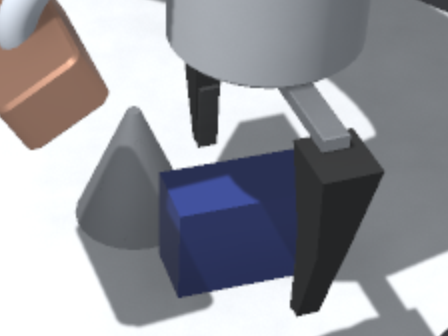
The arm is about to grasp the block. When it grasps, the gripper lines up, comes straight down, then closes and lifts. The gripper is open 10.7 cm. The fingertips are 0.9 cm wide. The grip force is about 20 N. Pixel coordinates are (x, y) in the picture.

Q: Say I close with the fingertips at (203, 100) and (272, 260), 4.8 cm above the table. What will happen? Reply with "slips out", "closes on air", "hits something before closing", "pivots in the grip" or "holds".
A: closes on air
